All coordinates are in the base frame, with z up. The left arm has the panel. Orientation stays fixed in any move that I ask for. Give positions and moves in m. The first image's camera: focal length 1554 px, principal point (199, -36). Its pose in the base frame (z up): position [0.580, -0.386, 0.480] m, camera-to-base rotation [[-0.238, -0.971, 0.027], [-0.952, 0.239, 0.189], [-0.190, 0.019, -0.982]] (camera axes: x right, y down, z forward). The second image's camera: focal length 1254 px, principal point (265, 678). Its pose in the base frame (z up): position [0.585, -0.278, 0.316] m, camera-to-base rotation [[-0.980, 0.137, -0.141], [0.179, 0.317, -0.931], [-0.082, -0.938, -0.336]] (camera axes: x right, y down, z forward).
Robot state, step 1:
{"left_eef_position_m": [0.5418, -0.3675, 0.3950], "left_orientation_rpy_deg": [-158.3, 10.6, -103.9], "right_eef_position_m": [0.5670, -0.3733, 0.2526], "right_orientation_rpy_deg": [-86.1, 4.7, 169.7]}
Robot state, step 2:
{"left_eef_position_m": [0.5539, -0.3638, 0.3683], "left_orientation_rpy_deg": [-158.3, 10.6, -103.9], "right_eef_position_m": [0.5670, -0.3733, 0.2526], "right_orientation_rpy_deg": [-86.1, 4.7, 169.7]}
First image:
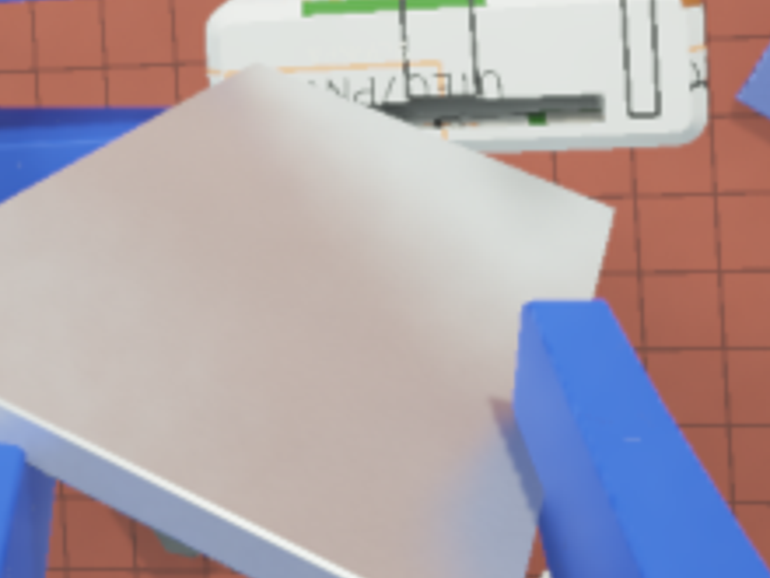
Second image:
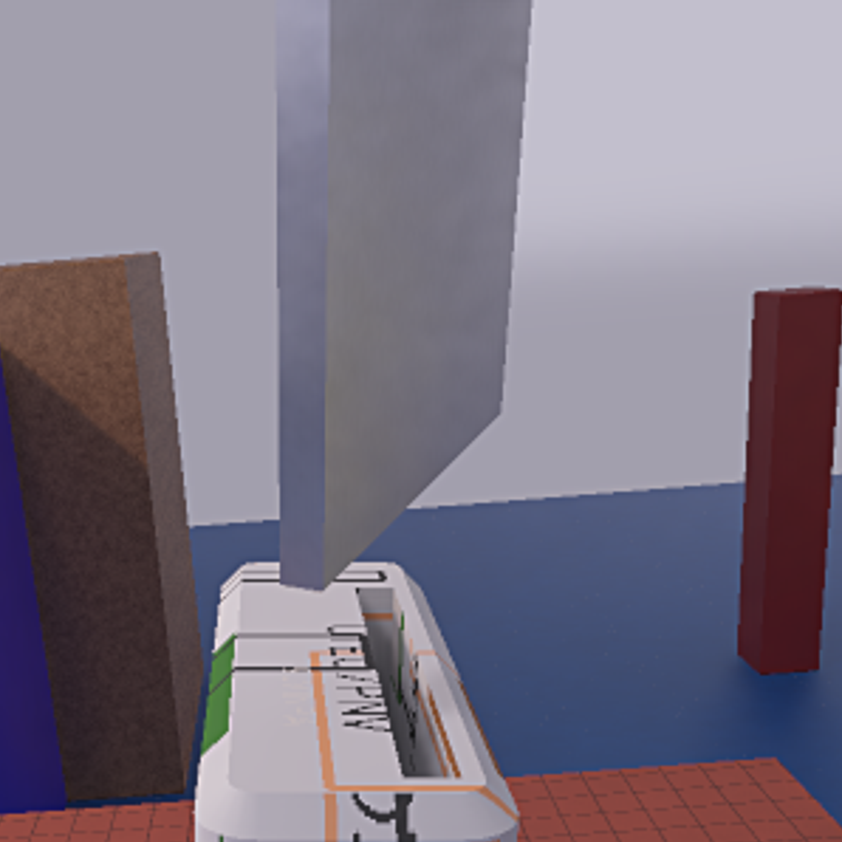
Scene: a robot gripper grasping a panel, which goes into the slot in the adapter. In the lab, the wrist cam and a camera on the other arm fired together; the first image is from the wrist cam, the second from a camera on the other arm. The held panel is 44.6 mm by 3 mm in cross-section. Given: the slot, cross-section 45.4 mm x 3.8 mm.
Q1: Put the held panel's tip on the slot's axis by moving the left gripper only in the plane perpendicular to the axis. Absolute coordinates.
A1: [0.5547, -0.3627, 0.3684]
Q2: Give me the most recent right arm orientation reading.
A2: [-86.1, 4.7, 169.7]
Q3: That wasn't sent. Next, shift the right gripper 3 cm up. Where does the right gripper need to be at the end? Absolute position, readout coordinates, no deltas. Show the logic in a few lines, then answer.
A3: Now at [0.5670, -0.3733, 0.2526]
Move by [0.0000, 0.0000, 0.0300]
x: 0.5670 + 0.0000 = 0.5670
y: -0.3733 + 0.0000 = -0.3733
z: 0.2526 + 0.0300 = 0.2826
Final answer: [0.5670, -0.3733, 0.2826]
